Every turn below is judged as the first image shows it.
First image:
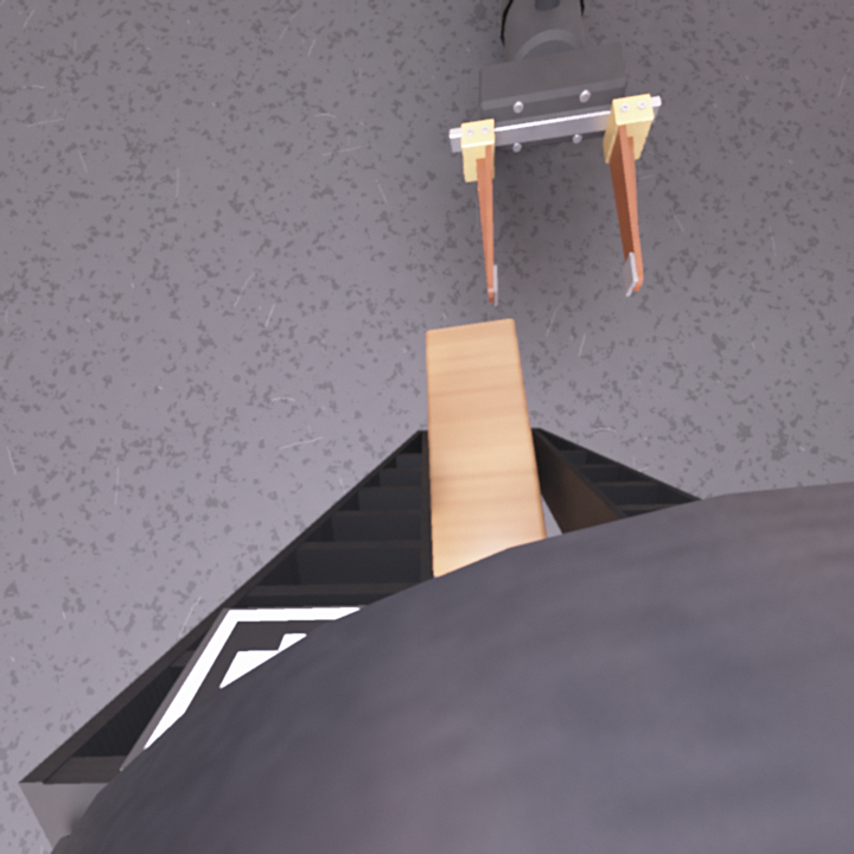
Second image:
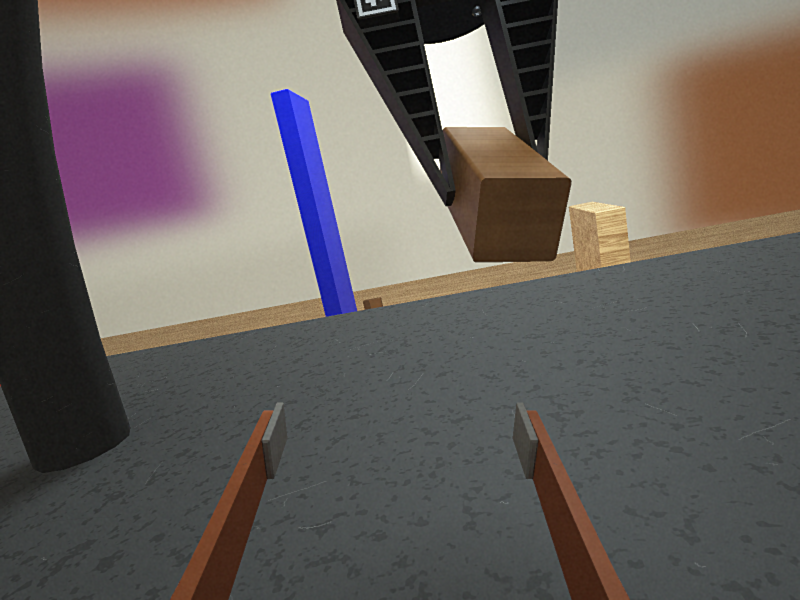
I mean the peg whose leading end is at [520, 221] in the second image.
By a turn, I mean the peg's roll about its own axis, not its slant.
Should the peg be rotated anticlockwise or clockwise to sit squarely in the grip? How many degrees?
10.8° clockwise
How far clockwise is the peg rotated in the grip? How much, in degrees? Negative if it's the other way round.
-10.8
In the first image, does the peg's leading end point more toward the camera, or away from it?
away
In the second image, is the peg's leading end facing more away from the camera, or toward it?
toward
